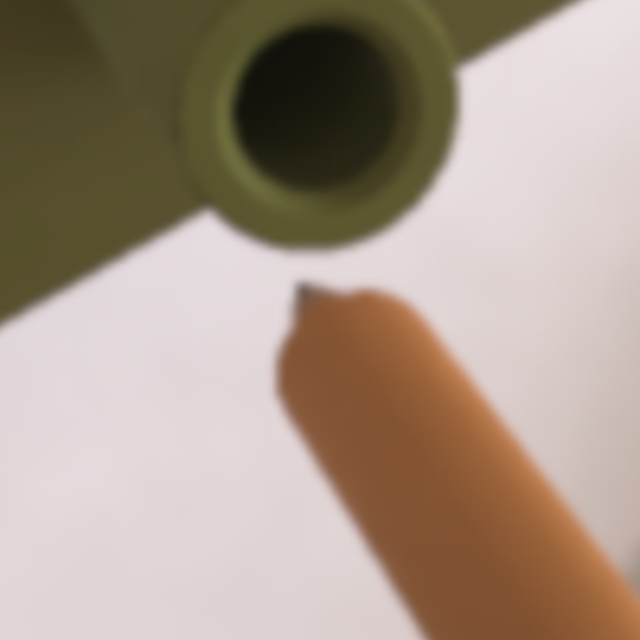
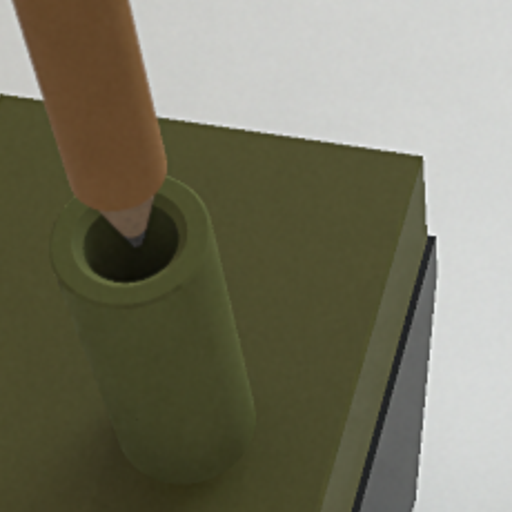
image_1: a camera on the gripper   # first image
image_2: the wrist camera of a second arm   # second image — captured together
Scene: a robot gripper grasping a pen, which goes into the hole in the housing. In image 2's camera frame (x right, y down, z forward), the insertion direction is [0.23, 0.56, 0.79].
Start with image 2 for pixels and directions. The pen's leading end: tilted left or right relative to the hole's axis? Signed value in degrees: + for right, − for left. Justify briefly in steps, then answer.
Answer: Leading end at [137, 242]
30 mm back along its center line: [85, 54]
If it were straight, that would be at [80, 54]
The difference has a component of 5.1 px right
At about 11.25 px/mm, that's 5.1 / 11.25 = 0.5 mm
Its rear end leans asin(0.5 / 30) = 1° that way, so its leading end points left
Answer: -1
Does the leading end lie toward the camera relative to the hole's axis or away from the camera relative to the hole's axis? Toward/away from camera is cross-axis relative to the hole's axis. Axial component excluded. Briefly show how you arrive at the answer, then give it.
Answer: Image 2: leading end at [137, 242], hole at [129, 236]
Image 1: leading end at [302, 289], hole at [320, 114]
Let g be the gap along the axis, d the offset away from image 2's camera, and s the offset to the right in image 2
s ≈ 0.7 mm
In image 2 it looks -0.8 mm out along the axis: 0.59 g + 0.81 d = -0.8
In image 1 it looks -7.5 mm across the axis (right is positive): 0.93 d + 0.36 s = -7.5
Solving: g = 10.1 mm, d = -8.3 mm
Answer: Toward
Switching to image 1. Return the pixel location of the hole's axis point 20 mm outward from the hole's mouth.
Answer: [407, 221]
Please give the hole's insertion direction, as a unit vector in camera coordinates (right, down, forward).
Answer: [-0.33, -0.48, 0.81]
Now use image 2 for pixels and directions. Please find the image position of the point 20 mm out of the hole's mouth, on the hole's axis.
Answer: [95, 126]
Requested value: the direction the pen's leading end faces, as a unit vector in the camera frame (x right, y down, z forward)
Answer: [0.21, 0.56, 0.80]
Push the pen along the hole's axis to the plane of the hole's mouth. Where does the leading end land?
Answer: [152, 294]
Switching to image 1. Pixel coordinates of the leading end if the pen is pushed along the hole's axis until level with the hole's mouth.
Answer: [263, 232]
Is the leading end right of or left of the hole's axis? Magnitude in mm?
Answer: Left, 4.1 mm
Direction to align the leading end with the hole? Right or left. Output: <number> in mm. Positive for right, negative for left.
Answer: 4.1
